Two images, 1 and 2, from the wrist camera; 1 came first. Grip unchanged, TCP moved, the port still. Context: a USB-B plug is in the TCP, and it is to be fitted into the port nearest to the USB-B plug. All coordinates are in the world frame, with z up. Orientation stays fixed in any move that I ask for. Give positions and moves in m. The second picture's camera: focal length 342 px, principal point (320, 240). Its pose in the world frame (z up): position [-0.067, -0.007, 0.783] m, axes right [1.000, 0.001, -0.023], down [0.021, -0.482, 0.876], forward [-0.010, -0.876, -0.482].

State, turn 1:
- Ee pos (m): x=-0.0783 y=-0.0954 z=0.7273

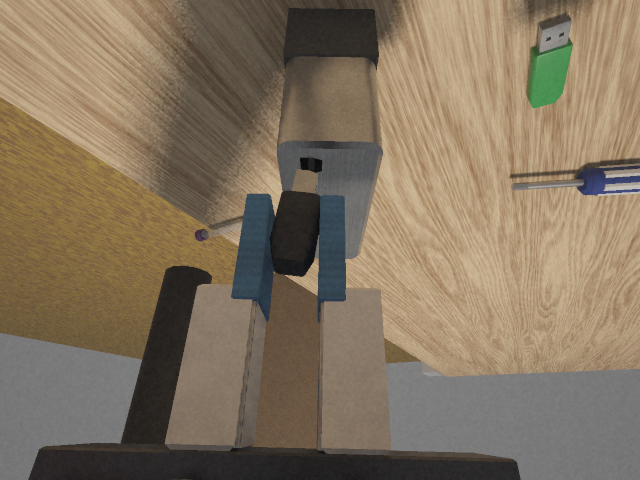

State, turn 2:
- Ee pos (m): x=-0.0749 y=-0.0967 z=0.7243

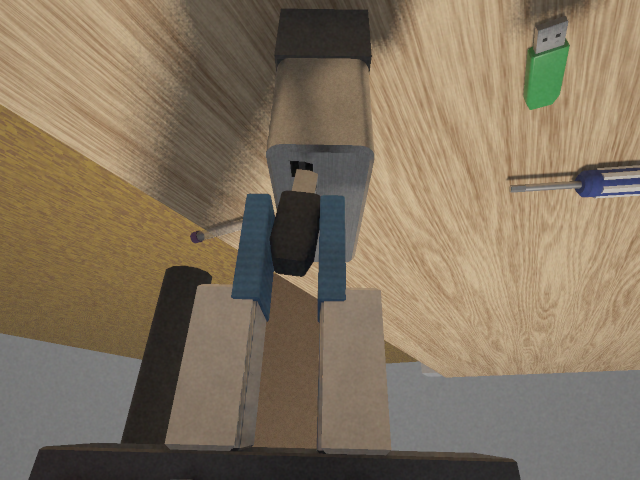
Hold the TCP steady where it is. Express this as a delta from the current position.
x=0.0000 y=0.0000 z=0.0000
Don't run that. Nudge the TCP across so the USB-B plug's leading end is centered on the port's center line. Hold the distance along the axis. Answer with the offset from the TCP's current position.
x=-0.0025 y=-0.0035 z=0.0000
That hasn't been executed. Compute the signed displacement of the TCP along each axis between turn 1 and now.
x=0.0034 y=-0.0013 z=-0.0030
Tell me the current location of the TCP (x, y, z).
x=-0.0749 y=-0.0967 z=0.7243
